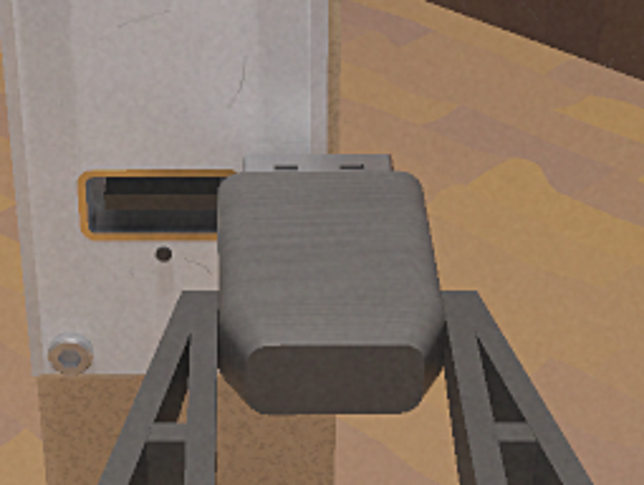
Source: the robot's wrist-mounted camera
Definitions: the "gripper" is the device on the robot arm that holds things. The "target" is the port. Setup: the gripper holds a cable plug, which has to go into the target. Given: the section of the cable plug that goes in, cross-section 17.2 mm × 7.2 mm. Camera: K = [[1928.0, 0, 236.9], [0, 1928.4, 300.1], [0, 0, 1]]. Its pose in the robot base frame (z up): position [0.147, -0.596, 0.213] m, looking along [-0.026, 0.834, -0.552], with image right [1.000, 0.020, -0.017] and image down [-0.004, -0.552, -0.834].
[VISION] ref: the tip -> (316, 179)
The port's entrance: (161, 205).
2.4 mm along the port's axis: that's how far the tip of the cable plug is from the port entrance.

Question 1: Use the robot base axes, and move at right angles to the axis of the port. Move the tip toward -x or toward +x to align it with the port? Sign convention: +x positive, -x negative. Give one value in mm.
-18
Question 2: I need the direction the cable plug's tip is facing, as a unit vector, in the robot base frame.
[-0.03, 1.00, 0.01]
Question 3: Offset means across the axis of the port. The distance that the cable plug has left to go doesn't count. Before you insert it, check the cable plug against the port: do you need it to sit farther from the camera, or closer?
Farther
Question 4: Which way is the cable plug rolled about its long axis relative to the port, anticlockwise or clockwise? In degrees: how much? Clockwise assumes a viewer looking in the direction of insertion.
1 deg clockwise
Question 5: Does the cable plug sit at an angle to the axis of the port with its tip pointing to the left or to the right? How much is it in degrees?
2 deg left
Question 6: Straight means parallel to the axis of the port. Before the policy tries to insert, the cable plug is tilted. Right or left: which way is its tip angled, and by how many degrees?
Left, 2 degrees
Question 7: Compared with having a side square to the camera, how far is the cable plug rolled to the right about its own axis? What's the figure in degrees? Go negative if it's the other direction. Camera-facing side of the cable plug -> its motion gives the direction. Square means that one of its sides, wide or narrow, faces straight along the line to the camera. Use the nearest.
6
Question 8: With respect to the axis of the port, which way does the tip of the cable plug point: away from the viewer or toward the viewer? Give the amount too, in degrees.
1 deg toward
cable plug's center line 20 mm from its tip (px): (325, 274)
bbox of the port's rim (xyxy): [84, 176, 237, 233]
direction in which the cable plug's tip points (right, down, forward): [-0.01, -0.56, 0.83]
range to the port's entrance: 23.0 cm
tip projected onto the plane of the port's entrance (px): (316, 169)
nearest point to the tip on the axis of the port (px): (160, 215)
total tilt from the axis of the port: 2 deg
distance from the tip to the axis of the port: 19 mm
